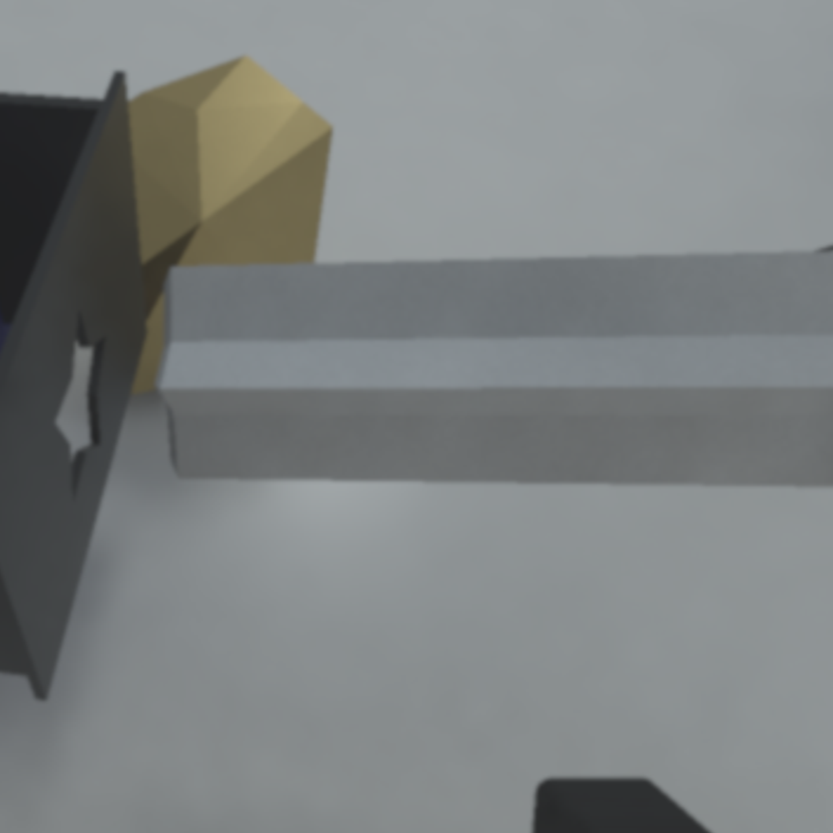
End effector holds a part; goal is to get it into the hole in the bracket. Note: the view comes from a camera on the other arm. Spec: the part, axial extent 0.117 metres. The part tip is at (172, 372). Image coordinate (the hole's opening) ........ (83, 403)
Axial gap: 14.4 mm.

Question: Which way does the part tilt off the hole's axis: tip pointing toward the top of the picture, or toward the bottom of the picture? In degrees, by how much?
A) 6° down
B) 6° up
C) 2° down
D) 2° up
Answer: A
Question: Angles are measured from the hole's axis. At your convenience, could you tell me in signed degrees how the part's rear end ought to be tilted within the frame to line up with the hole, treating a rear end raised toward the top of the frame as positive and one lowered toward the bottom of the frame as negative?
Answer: -6°
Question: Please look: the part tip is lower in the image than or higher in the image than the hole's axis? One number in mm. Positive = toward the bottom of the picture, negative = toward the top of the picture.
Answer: -5.9
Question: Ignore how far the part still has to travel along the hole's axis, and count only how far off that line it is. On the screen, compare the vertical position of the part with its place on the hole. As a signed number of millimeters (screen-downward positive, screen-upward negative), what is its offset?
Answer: -5.9 mm
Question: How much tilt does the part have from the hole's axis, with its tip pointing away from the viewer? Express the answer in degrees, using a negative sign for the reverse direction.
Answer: 2
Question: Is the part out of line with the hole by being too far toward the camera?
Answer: Yes
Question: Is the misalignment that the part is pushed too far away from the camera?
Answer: No
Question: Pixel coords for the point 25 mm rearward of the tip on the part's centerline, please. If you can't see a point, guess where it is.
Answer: (349, 371)
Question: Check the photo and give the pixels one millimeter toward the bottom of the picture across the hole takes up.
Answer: 6.6
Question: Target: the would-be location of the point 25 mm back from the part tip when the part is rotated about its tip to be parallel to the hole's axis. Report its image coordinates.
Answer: (348, 388)
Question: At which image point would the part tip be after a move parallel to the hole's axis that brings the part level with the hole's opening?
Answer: (74, 362)
